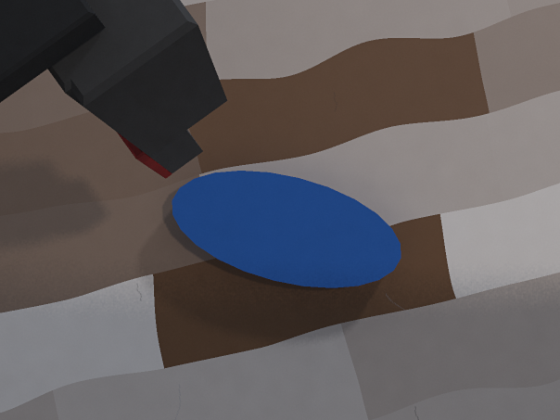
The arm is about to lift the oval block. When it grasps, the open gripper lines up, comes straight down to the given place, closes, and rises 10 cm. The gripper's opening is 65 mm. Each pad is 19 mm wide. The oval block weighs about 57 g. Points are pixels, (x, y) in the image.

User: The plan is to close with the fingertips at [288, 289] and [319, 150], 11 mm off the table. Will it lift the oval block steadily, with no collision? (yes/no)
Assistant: yes
